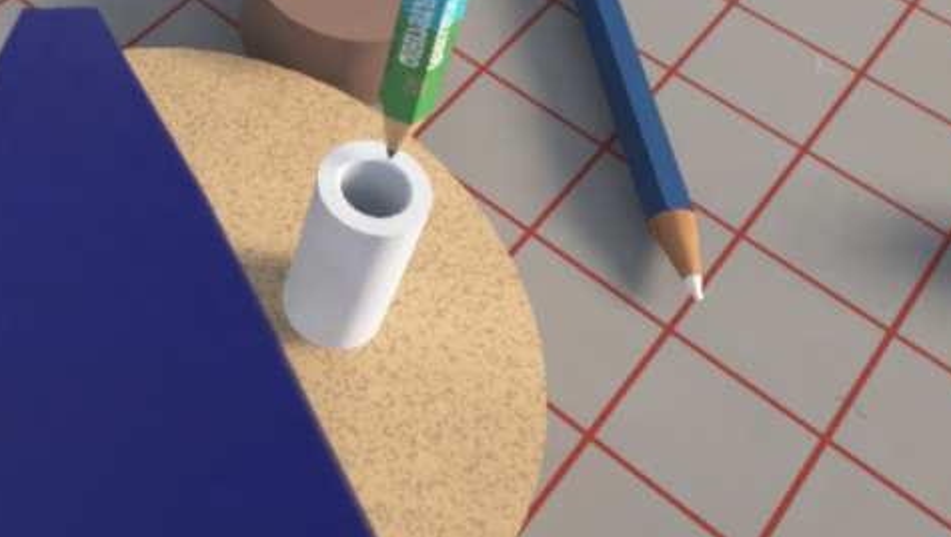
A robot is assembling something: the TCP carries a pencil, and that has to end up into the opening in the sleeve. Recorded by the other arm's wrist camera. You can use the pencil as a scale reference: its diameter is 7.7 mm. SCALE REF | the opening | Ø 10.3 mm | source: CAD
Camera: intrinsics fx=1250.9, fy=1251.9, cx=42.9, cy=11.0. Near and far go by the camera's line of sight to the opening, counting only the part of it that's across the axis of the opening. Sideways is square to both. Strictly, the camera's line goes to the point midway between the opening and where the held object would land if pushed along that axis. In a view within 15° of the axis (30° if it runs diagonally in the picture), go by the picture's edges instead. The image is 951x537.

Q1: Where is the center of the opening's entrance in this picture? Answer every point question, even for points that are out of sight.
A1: (374, 186)
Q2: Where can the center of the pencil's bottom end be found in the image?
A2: (389, 157)
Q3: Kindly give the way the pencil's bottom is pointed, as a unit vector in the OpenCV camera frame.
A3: [0.05, 0.66, 0.75]
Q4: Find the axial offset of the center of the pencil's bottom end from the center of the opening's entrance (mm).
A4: 1.4
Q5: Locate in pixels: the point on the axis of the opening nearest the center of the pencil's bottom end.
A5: (376, 181)
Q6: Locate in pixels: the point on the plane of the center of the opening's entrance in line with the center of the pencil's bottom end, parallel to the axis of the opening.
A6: (388, 162)
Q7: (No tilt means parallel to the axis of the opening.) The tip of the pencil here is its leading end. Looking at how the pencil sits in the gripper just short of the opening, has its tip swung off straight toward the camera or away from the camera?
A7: Its tip has swung 2° away from the camera.
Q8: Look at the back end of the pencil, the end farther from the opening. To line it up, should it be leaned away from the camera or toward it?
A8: Away
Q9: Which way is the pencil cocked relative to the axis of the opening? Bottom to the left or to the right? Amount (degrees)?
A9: 3° right
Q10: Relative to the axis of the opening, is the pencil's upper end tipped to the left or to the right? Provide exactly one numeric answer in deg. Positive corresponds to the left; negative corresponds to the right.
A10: +3
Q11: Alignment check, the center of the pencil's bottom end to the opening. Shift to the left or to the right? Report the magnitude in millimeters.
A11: 0.6 mm left
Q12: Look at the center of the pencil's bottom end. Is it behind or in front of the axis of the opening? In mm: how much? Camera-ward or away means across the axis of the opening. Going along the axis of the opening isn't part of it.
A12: 5.1 mm behind
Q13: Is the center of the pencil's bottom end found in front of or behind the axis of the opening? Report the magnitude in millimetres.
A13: 5.1 mm behind
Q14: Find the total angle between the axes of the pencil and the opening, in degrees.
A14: 3
